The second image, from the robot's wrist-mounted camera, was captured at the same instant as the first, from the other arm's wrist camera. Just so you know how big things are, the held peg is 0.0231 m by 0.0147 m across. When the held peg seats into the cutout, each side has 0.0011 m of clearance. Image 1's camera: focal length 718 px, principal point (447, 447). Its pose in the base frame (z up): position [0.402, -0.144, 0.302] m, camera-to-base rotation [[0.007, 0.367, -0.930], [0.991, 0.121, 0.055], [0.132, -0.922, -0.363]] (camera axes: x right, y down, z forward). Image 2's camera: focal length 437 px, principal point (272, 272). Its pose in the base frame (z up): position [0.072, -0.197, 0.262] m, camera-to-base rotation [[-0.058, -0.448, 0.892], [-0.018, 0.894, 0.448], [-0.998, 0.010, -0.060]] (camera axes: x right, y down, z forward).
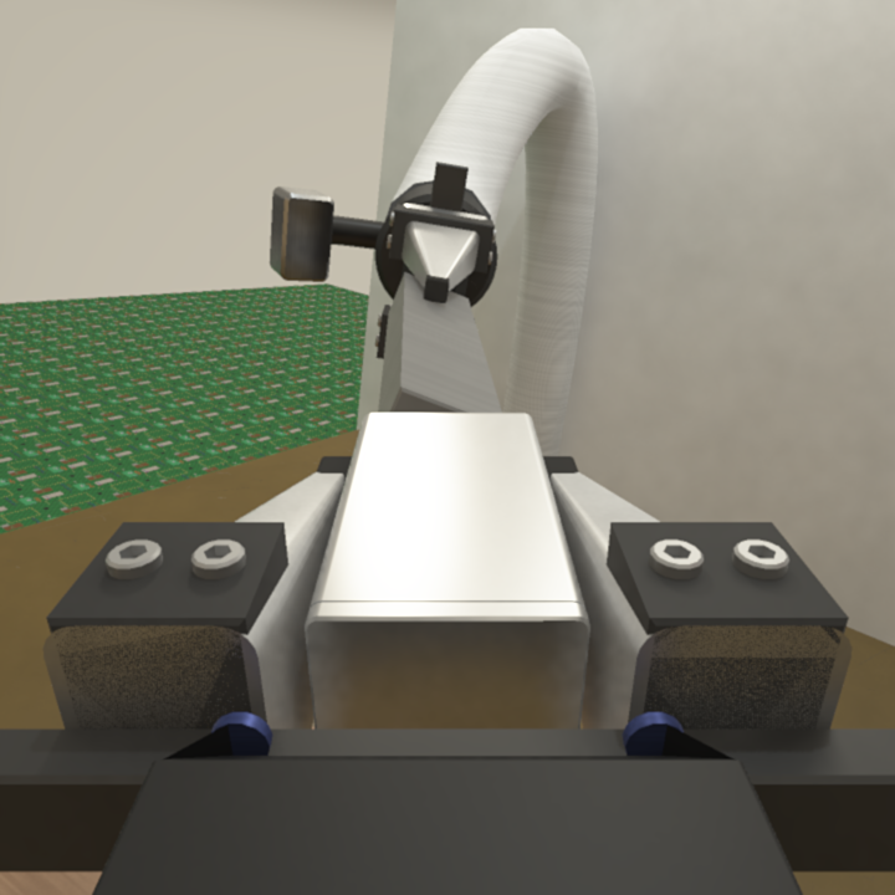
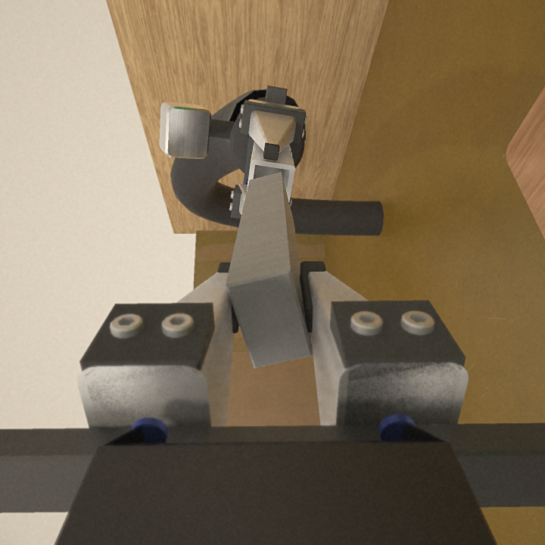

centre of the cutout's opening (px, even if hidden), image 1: (447, 468)
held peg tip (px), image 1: (440, 439)
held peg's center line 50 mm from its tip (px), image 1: (433, 361)
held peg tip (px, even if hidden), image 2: (271, 200)
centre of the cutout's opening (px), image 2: (268, 192)
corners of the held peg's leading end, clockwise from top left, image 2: (251, 180), (280, 173), (291, 218), (263, 225)
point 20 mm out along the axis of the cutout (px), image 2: (268, 205)
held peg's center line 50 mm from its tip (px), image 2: (271, 235)
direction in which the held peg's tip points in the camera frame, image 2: [0.00, -0.40, 0.91]
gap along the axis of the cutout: 16 mm
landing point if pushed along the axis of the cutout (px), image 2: (271, 190)
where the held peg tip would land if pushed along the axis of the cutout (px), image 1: (439, 474)
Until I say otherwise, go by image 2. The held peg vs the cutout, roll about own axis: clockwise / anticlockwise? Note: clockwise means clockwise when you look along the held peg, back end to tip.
anticlockwise
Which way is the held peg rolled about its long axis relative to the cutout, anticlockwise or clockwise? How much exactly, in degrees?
anticlockwise, 23°
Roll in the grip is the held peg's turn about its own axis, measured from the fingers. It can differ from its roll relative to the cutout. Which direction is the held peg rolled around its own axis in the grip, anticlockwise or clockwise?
anticlockwise
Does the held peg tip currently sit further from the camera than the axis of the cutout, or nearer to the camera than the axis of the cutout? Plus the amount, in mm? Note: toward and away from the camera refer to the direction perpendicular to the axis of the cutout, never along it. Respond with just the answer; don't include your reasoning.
nearer, 1 mm
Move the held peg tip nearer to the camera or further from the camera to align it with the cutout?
further
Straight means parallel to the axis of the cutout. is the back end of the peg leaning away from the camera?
no
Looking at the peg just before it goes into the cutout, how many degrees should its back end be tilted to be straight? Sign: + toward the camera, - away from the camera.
-3°
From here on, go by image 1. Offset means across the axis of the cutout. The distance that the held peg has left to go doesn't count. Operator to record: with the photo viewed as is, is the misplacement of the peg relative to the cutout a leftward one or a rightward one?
Leftward
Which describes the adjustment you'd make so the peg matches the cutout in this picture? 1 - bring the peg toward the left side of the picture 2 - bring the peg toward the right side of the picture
2
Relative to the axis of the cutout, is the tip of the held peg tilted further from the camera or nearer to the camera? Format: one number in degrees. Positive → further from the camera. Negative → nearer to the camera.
1
